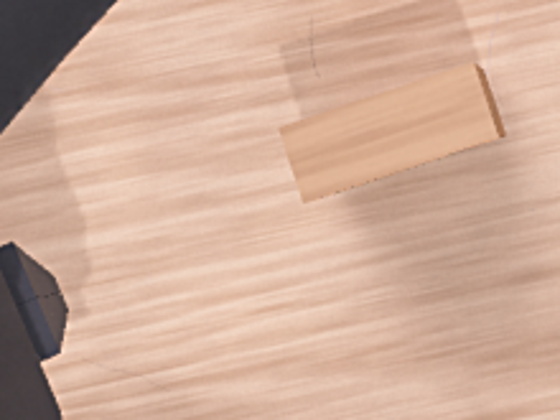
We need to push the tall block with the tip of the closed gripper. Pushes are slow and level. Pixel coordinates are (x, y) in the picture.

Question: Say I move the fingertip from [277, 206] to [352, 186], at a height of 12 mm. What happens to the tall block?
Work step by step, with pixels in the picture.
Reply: In the picture, it goes mostly right.
The center of mass is at [401, 132]. Projected to the push's height, it's at [409, 131].
The push's line passes below the center of mass.
Pushing right, below the center of mass, turns it counterclockwise.
Answer: It slides, and turns counterclockwise by about 5° (seen from above).
